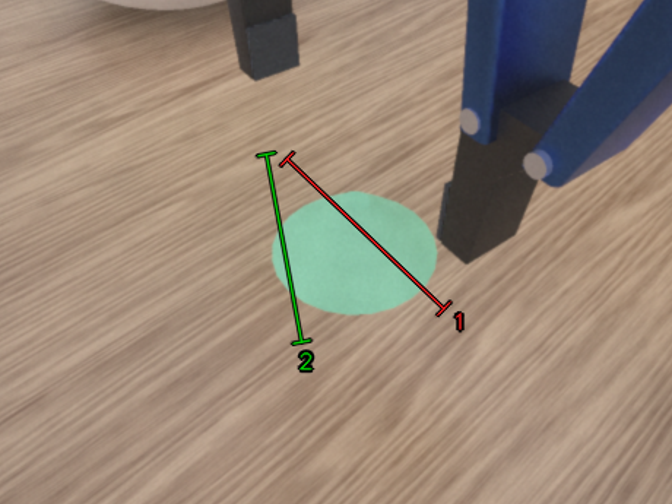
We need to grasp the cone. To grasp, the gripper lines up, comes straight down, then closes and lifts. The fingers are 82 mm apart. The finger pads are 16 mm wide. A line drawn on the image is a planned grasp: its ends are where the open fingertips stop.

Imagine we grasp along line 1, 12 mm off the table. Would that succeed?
No.
